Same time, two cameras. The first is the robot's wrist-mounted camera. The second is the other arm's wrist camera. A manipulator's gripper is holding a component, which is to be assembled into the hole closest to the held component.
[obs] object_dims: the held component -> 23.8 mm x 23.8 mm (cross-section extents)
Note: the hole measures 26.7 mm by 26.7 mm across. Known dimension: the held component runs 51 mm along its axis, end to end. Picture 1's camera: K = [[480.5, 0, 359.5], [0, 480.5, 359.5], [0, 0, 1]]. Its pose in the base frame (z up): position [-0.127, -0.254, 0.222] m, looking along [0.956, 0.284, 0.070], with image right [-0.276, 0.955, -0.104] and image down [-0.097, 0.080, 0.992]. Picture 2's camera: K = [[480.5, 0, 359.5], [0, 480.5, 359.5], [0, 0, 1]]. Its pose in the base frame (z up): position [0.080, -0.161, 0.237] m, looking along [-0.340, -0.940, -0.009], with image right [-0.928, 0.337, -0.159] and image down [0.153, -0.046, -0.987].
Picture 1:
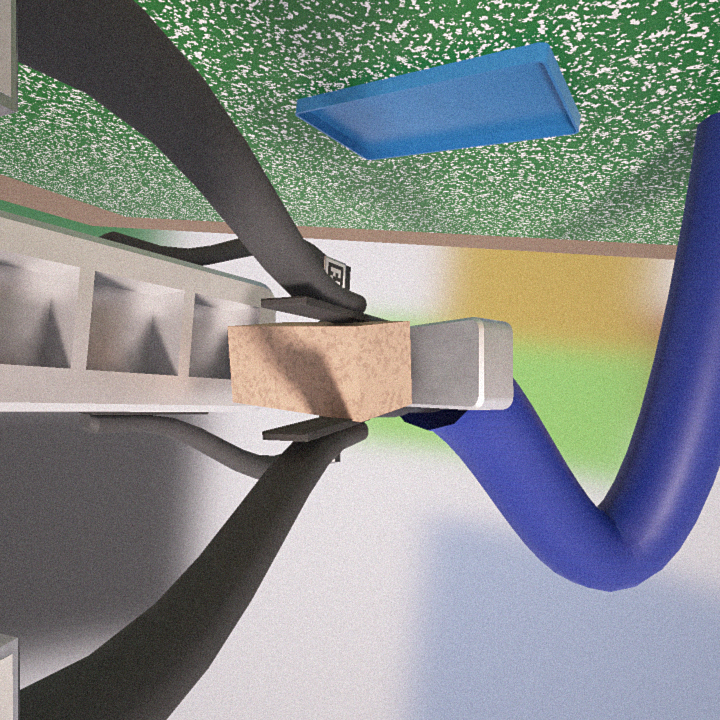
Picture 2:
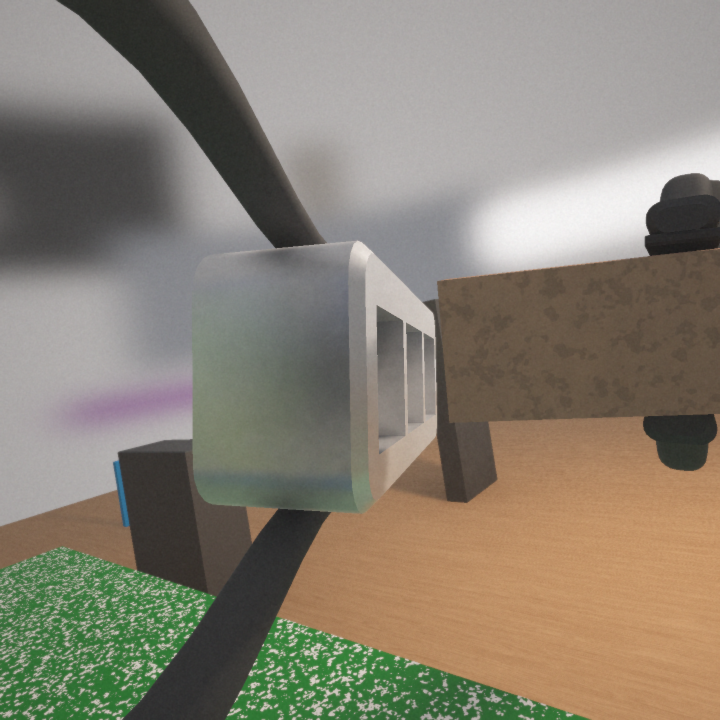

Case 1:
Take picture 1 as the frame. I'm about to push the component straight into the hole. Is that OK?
Not yet. Swing the component's tail end 2.6° toward the top of the picture, pivoting on its tip. Twist it 11.7° clockwise, as seen from its tail end. Shift the component 7.1 mm toward the top of the picture and 4.0 mm nearer to the camera. Then push it straight in.
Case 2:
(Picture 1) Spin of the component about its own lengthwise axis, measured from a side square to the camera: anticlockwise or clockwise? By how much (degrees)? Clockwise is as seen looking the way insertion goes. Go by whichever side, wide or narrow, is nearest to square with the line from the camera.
Anticlockwise, 9.6°
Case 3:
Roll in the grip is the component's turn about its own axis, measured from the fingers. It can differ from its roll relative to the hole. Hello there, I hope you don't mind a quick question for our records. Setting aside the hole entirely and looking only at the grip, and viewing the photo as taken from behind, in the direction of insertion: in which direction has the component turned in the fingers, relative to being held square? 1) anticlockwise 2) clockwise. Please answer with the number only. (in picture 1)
1
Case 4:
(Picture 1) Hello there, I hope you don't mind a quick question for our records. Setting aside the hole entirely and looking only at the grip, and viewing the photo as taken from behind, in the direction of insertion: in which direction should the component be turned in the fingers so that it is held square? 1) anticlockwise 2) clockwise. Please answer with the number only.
2
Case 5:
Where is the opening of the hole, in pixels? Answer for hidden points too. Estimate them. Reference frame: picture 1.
(226, 339)
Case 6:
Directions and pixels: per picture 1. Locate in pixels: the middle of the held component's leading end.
(259, 360)
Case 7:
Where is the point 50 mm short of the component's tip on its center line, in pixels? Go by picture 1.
(384, 368)
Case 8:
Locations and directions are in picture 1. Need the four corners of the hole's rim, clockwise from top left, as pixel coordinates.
(195, 293), (260, 307), (255, 381), (188, 376)
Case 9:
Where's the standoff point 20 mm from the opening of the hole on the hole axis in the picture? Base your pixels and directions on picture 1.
(266, 337)
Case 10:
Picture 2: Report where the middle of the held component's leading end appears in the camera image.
(449, 343)
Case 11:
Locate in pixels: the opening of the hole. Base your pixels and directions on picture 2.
(392, 378)
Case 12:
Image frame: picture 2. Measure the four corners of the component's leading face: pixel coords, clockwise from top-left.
(436, 281), (448, 278), (458, 389), (449, 422)
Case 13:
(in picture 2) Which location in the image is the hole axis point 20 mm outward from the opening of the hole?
(494, 377)
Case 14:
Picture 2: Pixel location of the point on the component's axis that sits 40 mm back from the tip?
(692, 324)
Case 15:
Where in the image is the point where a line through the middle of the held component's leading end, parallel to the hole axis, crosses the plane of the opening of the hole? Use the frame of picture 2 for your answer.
(387, 345)
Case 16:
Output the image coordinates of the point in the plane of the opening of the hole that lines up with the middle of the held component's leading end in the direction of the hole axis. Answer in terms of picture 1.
(237, 360)
